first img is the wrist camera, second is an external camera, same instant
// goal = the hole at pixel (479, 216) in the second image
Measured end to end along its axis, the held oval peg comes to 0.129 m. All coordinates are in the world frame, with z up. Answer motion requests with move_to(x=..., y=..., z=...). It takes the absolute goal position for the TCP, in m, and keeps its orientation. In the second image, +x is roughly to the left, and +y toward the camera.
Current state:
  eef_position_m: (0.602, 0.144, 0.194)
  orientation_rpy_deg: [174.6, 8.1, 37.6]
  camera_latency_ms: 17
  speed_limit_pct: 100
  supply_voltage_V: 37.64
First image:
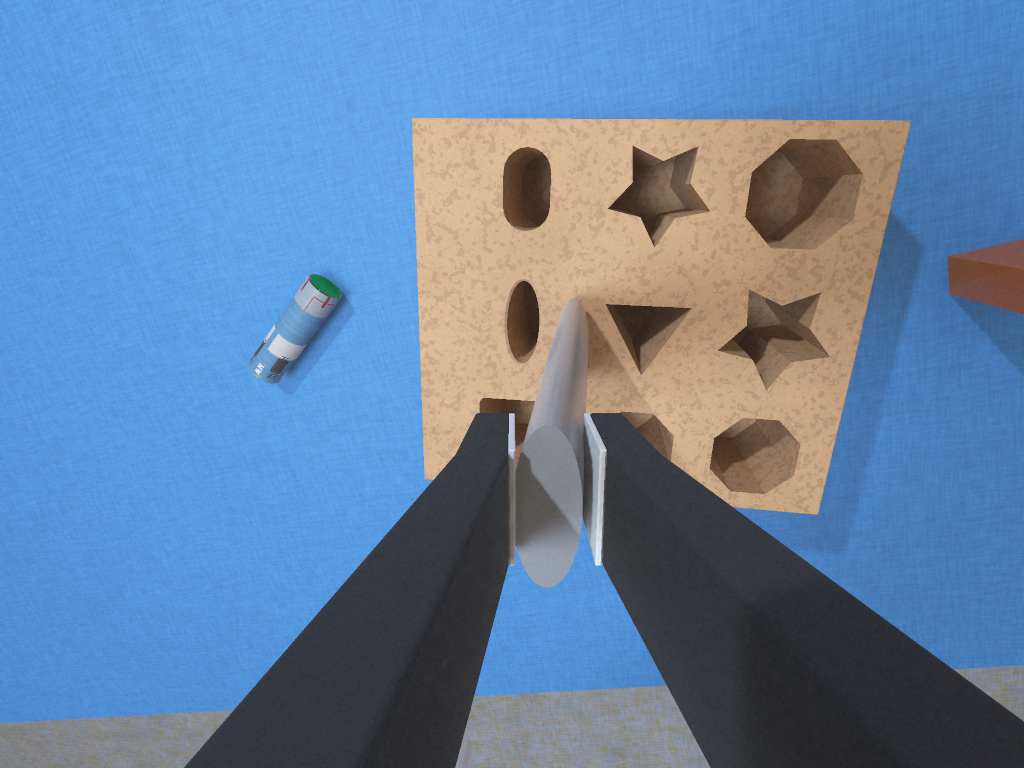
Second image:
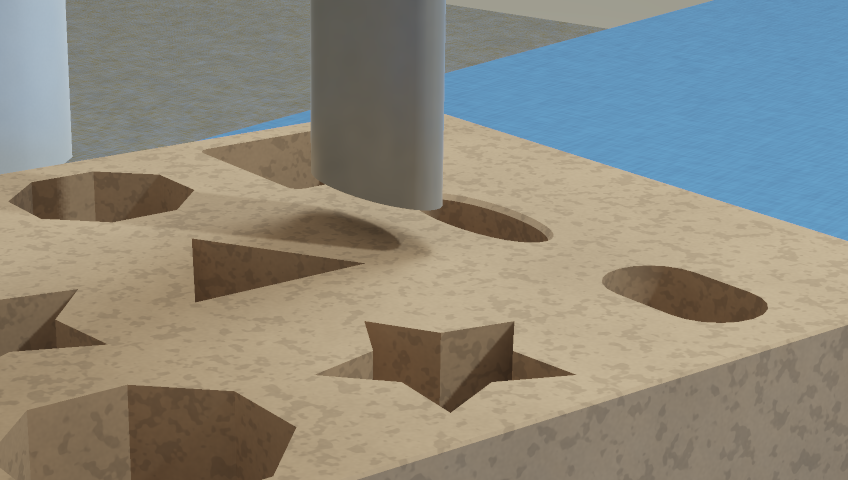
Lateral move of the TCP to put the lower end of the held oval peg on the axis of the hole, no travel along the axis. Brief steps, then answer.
Now at (0.602, 0.144, 0.194)
Move by (-0.020, -0.009, 0.000)
x: 0.602 - 0.020 = 0.582
y: 0.144 - 0.009 = 0.135
z: 0.194 + 0.000 = 0.194
Answer: move_to(x=0.582, y=0.135, z=0.194)

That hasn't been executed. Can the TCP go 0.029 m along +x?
move_to(x=0.631, y=0.144, z=0.194)
